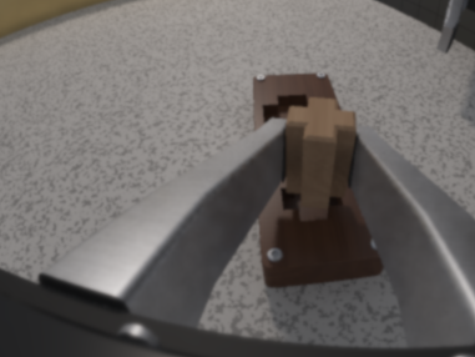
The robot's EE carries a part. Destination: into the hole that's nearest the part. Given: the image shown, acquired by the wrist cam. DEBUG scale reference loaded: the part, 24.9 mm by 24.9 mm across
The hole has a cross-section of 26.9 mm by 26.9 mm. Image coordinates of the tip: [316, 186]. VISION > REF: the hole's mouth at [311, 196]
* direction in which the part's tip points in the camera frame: [-0.03, 0.71, 0.70]
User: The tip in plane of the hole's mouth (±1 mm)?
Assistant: no
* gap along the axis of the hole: 7 mm
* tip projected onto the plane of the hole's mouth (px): [315, 197]
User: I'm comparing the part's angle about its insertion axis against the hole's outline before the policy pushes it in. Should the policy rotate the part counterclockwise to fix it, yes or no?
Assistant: Yes.
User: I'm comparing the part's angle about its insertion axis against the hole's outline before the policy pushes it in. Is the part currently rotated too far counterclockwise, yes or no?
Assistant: No.
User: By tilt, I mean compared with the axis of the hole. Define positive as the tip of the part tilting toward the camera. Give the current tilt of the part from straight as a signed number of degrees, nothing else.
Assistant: -2.4
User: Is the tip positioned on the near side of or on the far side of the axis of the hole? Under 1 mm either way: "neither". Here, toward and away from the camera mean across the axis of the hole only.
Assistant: neither
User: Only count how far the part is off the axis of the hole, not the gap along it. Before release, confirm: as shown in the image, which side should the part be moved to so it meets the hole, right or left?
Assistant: Left
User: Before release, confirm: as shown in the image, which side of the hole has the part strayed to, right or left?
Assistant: Right
